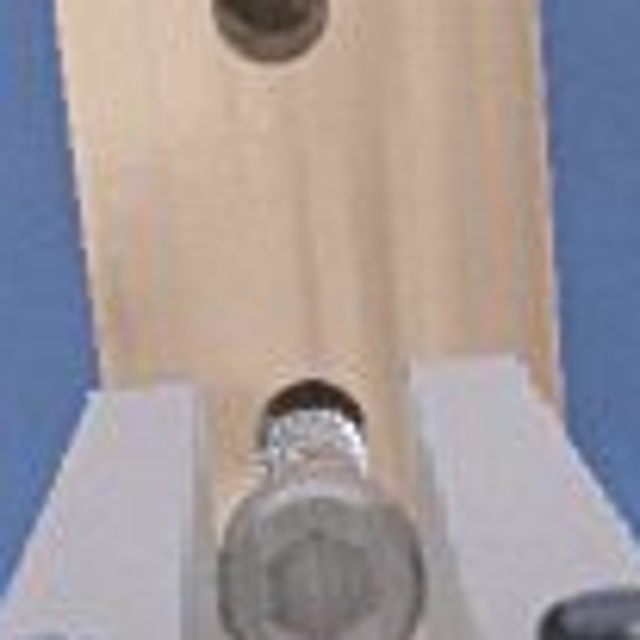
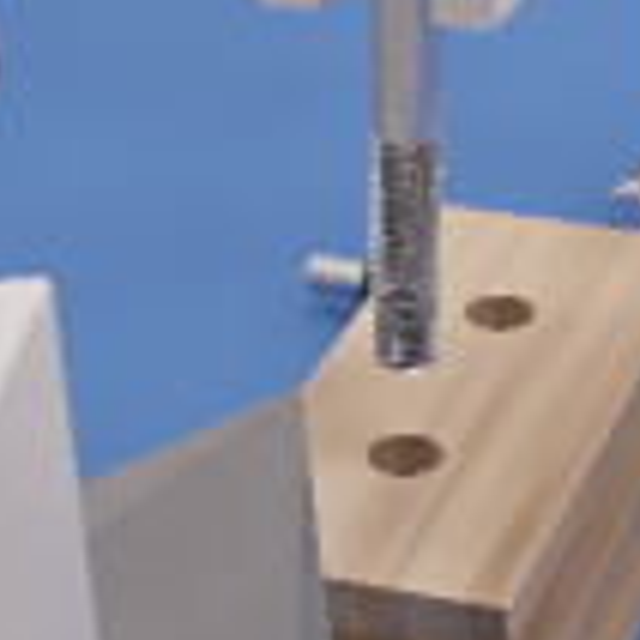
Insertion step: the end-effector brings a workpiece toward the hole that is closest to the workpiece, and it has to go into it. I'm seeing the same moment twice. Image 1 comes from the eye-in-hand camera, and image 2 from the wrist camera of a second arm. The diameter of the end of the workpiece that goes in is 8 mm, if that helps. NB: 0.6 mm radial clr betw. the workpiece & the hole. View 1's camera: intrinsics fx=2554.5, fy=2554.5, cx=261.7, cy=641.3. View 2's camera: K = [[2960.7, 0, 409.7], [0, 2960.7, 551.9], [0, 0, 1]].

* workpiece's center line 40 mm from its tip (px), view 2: (408, 15)
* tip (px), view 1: (312, 457)
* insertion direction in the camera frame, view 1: [-0.01, -0.34, 0.94]
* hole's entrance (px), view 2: (405, 455)
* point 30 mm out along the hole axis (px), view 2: (396, 221)

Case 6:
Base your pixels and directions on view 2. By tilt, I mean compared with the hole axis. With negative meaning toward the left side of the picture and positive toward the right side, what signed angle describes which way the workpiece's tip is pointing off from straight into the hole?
-3°
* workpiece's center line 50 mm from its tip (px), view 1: (320, 581)

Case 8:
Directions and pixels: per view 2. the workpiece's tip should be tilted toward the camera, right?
no

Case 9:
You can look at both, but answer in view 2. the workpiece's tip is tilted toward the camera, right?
yes
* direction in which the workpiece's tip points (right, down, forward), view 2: [-0.01, 0.89, 0.45]
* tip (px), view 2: (404, 360)
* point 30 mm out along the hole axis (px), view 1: (322, 545)
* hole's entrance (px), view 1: (312, 433)
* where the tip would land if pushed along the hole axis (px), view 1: (308, 418)
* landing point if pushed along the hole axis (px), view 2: (408, 448)
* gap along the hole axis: 0.0117 m

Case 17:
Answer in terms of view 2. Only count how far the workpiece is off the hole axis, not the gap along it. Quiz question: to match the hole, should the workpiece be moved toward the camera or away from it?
Toward it

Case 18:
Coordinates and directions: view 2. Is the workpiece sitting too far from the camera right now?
Yes

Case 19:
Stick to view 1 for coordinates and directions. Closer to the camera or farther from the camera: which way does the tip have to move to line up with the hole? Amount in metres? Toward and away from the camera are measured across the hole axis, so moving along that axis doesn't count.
farther, 0.0013 m

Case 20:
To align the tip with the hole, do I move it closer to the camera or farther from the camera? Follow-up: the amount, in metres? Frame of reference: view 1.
farther, 0.0013 m
